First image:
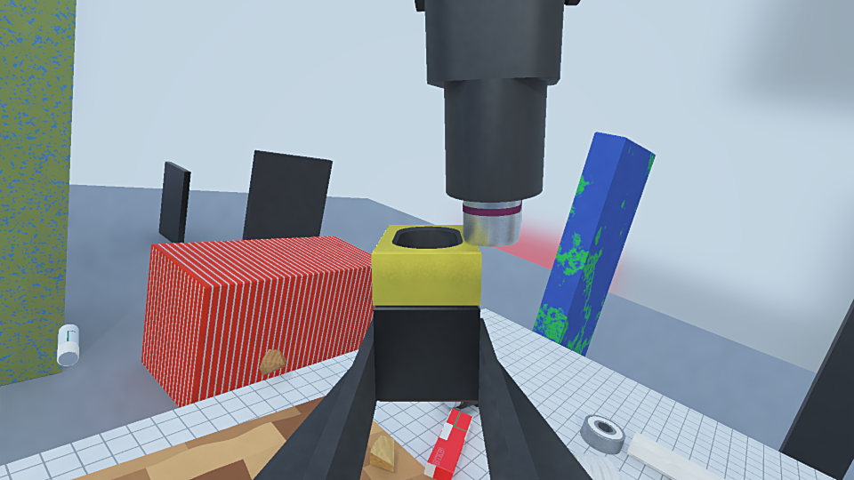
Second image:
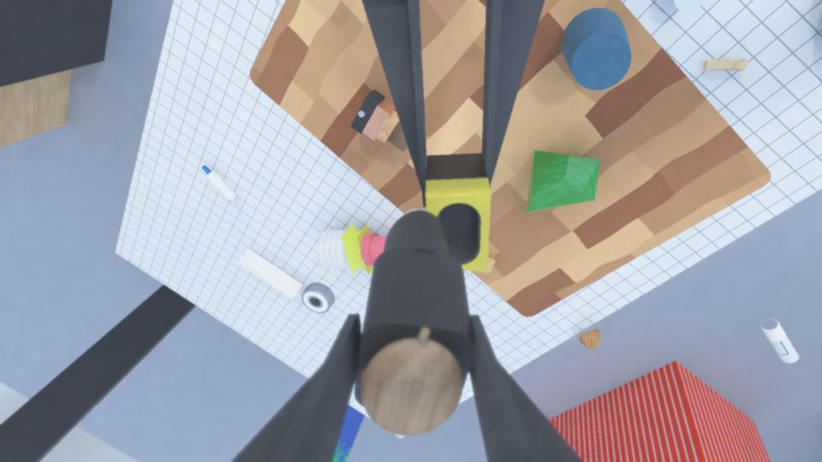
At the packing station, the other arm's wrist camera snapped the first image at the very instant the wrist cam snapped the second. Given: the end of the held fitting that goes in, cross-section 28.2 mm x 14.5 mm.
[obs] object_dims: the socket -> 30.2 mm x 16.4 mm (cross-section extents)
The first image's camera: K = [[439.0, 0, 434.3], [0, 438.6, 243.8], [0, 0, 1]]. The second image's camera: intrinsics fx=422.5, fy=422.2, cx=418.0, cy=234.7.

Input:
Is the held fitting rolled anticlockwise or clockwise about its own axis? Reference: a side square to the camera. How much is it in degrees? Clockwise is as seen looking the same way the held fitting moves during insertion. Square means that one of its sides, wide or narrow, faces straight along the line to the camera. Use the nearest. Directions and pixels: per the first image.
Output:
Clockwise, 5°
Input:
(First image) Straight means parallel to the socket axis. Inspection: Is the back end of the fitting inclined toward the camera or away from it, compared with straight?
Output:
The back end is inclined 4° toward the camera.
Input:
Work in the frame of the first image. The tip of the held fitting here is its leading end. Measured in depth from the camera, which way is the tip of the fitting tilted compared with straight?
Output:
Away from the camera
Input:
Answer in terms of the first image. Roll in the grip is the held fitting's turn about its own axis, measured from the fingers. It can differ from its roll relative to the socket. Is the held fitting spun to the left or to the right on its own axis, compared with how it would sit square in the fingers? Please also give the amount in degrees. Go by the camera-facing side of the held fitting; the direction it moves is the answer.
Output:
Left, 9°
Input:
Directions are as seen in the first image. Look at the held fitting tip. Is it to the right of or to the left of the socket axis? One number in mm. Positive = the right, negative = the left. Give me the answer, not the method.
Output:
17.9
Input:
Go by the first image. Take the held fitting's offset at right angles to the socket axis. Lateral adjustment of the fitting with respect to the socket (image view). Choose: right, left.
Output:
Left
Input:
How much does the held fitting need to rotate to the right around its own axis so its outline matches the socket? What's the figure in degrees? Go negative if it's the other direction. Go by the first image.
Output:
12
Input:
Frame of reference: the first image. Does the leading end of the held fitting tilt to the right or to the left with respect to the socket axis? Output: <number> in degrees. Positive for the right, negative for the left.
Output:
1
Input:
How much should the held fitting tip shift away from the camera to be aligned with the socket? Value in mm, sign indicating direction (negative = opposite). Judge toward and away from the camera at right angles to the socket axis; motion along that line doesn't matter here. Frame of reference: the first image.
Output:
0.0
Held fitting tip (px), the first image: (493, 232)
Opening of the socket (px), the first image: (427, 236)
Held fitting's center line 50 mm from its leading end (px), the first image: (496, 31)
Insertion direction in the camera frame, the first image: [0.00, 0.98, 0.21]
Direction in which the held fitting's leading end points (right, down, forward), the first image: [0.02, 0.96, 0.28]
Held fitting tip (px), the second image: (415, 236)
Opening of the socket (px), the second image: (458, 235)
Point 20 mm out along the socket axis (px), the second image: (461, 266)
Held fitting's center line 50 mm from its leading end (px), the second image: (413, 318)
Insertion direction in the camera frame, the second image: [0.03, -0.58, 0.82]
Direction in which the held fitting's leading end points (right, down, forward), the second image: [0.01, -0.52, 0.86]
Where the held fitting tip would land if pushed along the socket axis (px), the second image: (415, 234)
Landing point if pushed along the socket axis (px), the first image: (493, 236)
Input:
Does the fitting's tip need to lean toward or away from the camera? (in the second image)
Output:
It needs to lean toward the camera.
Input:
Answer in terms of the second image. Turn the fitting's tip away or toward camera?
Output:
toward
